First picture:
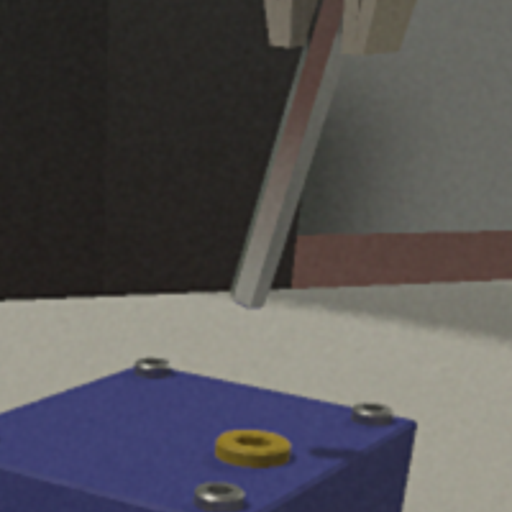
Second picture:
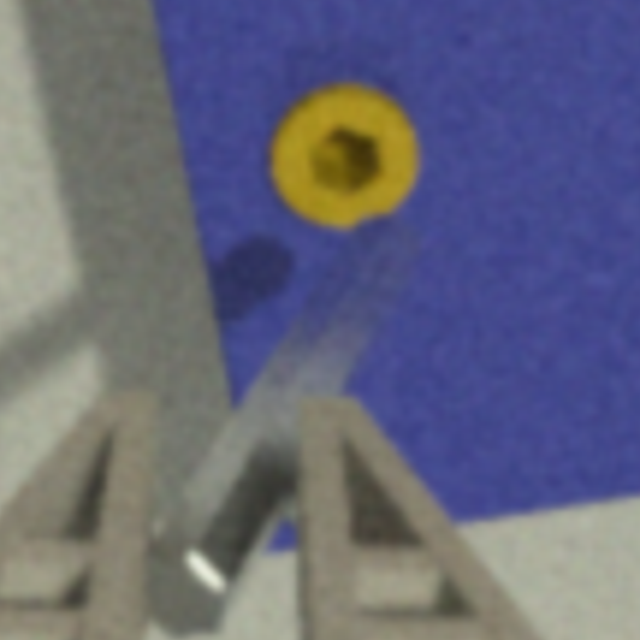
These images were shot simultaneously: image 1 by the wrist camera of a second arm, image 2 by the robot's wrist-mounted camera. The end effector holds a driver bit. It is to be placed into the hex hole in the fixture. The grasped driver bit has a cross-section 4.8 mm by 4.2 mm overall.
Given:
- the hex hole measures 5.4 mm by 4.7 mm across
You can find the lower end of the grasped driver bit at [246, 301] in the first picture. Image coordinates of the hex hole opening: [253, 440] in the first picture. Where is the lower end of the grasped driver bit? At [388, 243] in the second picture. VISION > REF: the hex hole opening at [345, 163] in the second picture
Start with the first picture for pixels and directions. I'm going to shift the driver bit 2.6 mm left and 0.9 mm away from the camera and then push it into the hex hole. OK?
Not yet. That move goes the wrong way. Swing the driver bit's tail end 12.8° left and 12.4° away from the camera, pivoting on its tip. Twist it 21.6° counterclockwise, as seen from its tail end. Shift the driver bit 2.6 mm right and 0.9 mm away from the camera. Then guide it straight in.
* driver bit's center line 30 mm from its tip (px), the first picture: [329, 34]
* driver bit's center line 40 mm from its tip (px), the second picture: [186, 587]
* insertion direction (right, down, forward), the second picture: [-0.02, -0.36, 0.93]
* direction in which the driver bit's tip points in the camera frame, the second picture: [0.29, -0.32, 0.90]
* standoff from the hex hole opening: 17.7 mm
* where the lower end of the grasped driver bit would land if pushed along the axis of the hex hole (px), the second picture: [368, 133]
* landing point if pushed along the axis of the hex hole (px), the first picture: [234, 440]
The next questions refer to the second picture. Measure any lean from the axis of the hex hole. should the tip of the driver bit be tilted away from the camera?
no
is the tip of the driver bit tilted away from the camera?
yes
